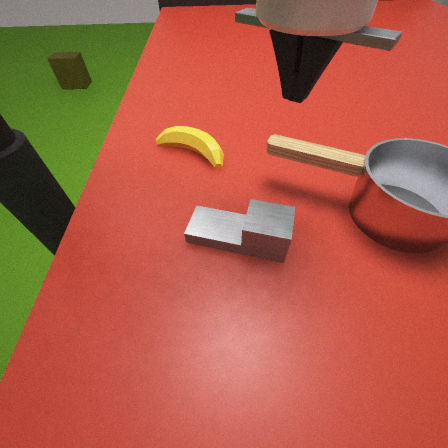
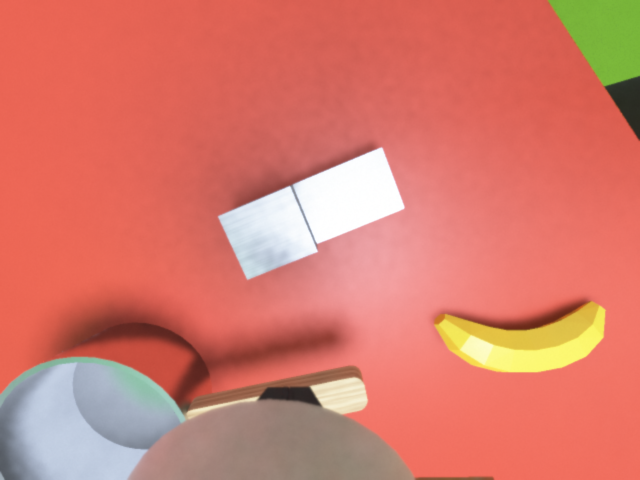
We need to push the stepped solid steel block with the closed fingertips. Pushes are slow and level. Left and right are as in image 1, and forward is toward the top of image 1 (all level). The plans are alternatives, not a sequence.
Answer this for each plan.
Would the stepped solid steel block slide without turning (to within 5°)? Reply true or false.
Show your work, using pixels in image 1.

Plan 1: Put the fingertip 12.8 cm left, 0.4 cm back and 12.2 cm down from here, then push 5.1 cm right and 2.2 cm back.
Center of mass: (249, 230)
Path: (165, 206) to (208, 220)
Looking along the push, its line passes 0.1 cm right of the center of mass.
That leaves almost no lever to turn it.
Answer: true

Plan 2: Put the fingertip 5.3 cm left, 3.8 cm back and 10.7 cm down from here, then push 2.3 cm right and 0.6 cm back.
Center of mass: (249, 230)
Path: (229, 220) to (251, 224)
The line of the push goes through the center of mass.
That leaves almost no lever to turn it.
Answer: true

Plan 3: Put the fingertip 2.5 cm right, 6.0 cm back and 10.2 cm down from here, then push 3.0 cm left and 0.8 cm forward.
Center of mass: (249, 230)
Path: (310, 232) to (277, 226)
Looking along the push, its line passes 0.1 cm left of the center of mass.
That leaves almost no lever to turn it.
Answer: true
